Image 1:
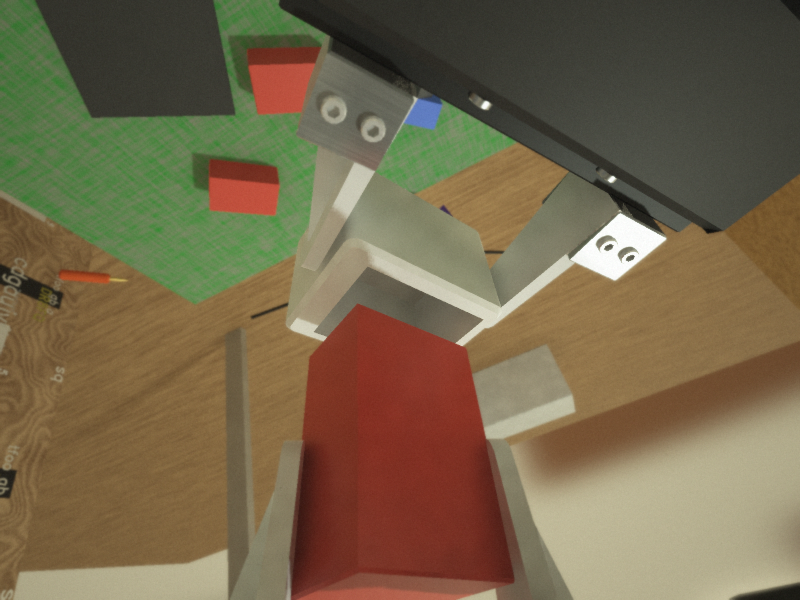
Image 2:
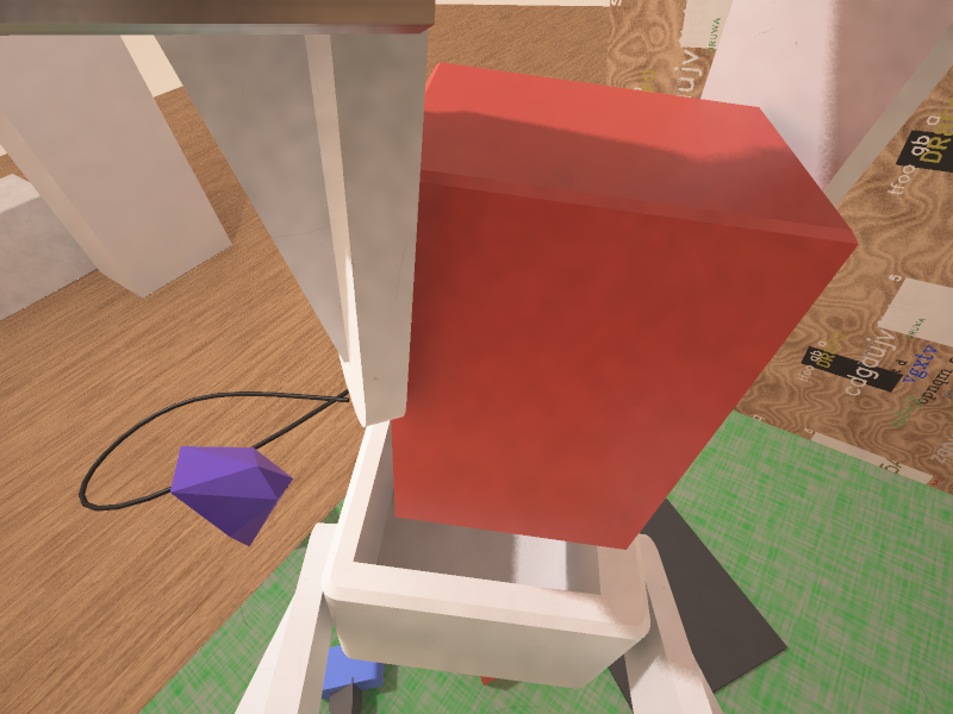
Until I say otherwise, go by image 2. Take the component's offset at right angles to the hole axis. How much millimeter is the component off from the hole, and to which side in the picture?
4 mm to the right
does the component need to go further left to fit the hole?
yes
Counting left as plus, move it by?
4 mm
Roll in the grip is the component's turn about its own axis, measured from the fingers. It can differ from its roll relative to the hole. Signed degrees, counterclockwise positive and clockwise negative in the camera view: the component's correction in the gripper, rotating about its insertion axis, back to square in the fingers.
29°
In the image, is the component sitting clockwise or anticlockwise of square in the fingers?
clockwise
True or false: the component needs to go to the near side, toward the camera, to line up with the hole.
True
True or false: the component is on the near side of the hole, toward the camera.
False
